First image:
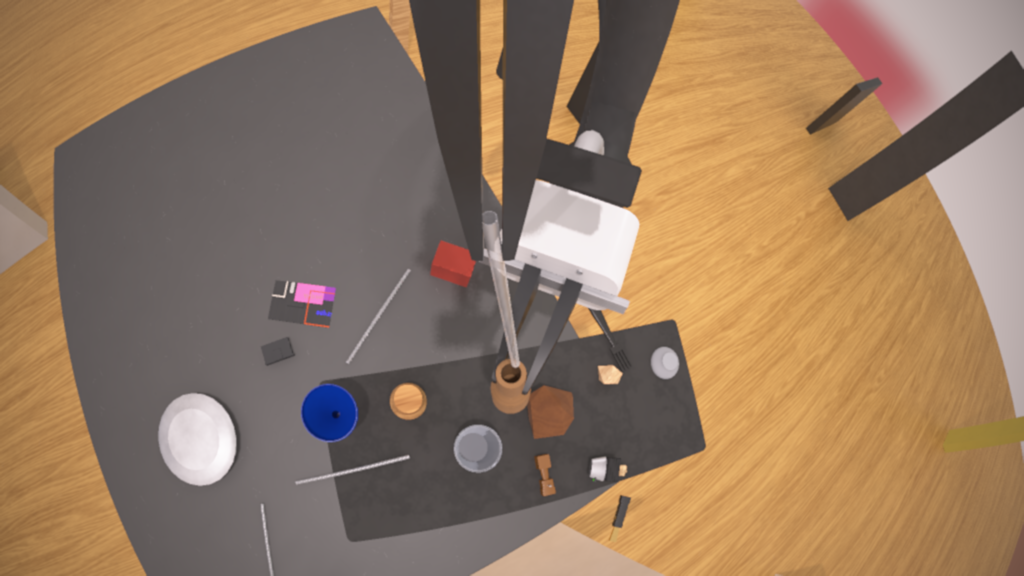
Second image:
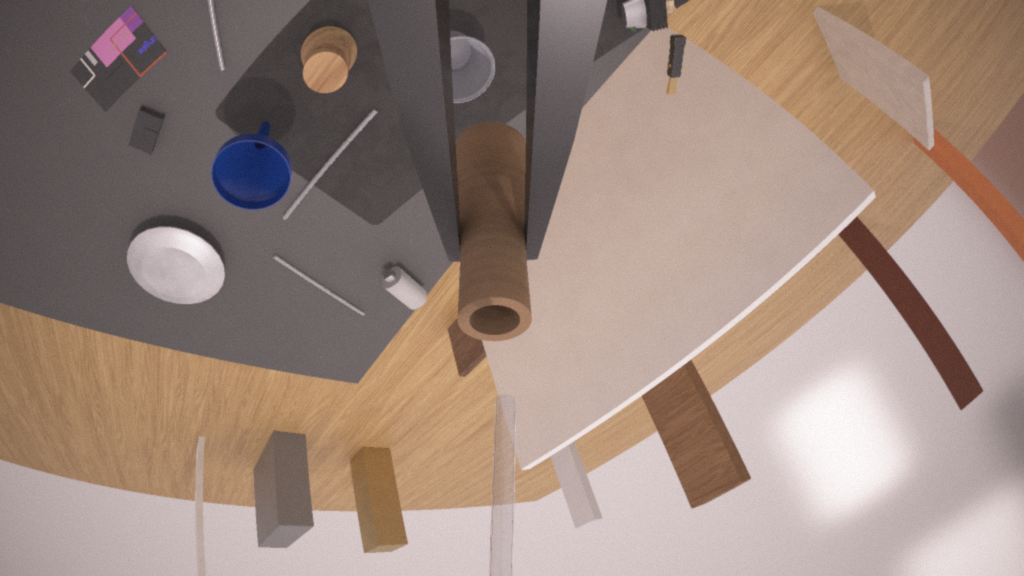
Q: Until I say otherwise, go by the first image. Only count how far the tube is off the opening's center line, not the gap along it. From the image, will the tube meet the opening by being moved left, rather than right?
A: Yes
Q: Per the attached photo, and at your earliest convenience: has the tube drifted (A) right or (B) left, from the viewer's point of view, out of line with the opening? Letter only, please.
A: A
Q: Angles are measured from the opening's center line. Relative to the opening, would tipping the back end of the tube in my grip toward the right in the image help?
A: Yes
